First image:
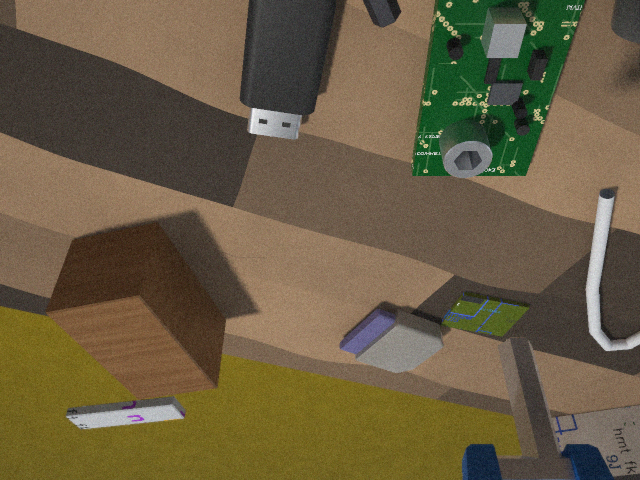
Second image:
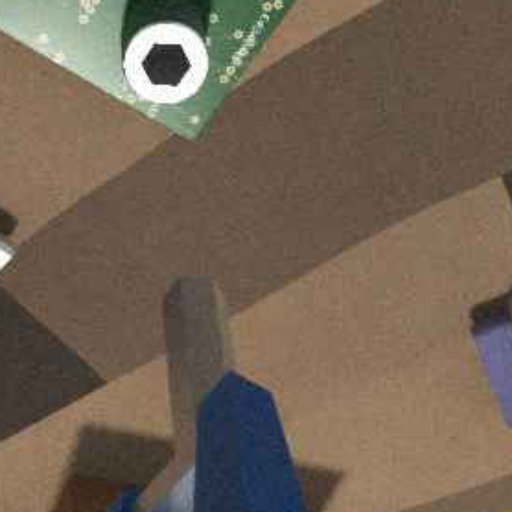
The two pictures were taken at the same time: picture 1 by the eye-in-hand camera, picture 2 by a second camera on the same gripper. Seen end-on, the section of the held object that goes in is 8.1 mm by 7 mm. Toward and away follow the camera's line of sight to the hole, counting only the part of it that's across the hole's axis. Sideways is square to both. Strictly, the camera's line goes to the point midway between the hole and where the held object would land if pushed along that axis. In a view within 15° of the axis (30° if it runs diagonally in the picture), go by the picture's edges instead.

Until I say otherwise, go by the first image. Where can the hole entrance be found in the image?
[467, 160]

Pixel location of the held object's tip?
[514, 344]

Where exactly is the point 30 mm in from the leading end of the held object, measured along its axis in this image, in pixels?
[546, 473]

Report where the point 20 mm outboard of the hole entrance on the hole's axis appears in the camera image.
[479, 206]

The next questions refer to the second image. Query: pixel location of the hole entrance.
[166, 64]

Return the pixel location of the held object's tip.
[193, 297]

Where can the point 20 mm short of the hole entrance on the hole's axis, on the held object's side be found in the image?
[173, 121]

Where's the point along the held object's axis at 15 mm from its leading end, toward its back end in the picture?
[202, 374]

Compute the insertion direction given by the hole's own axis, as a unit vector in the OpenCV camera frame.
[-0.07, -0.68, 0.73]

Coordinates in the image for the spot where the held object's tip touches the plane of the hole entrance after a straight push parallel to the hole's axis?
[165, 64]

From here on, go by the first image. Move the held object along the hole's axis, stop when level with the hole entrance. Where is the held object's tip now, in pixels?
[467, 160]
